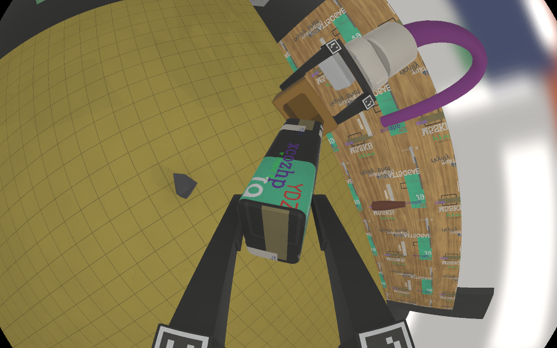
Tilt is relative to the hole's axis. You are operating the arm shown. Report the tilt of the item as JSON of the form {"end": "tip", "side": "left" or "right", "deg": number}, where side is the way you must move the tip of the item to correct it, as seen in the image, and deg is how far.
{"end": "tip", "side": "left", "deg": 11}
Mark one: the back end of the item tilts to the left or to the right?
left
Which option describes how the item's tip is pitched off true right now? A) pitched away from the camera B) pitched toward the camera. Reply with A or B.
B
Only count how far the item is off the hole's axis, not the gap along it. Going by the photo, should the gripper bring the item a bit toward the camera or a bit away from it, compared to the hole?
A bit toward the camera, 5 mm.
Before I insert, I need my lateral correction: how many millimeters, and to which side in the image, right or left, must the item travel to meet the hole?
4 mm, right
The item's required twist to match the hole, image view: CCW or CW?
CCW
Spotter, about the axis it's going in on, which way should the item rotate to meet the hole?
Counterclockwise
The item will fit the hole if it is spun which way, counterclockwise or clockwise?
counterclockwise
